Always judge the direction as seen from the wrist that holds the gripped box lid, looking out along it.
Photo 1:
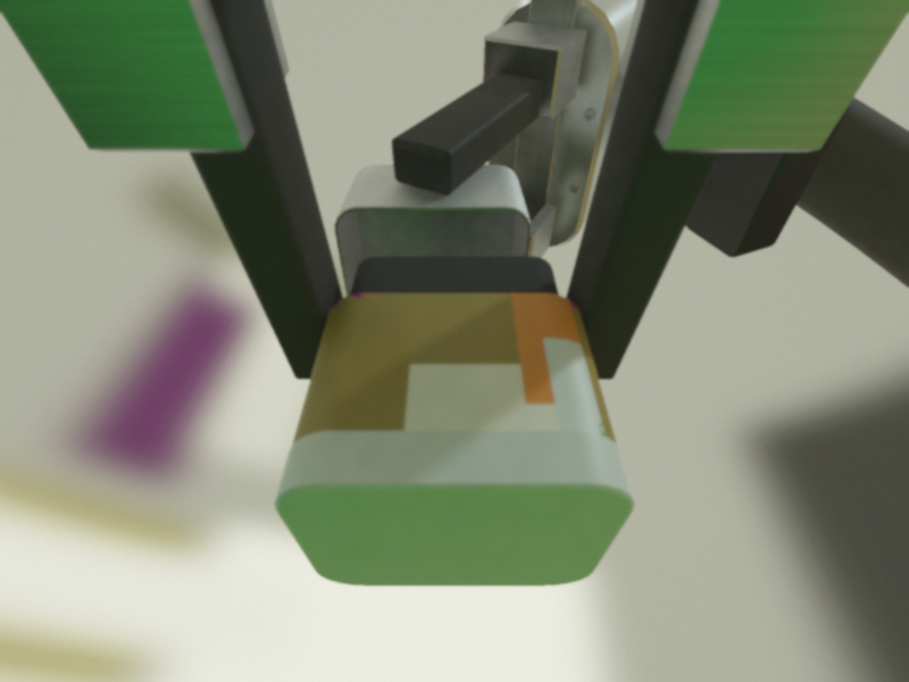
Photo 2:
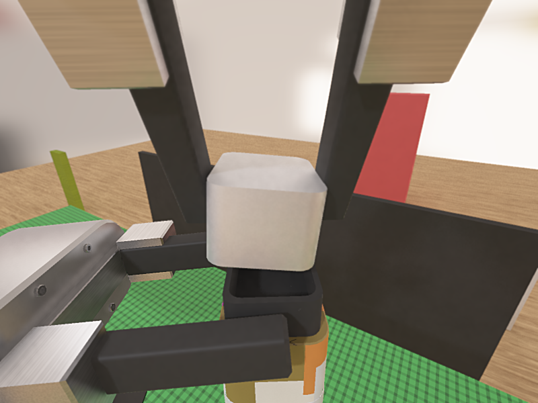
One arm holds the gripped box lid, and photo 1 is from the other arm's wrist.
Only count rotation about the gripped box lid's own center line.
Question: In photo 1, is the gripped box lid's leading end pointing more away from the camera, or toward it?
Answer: Toward

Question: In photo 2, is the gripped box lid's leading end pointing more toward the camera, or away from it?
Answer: Away
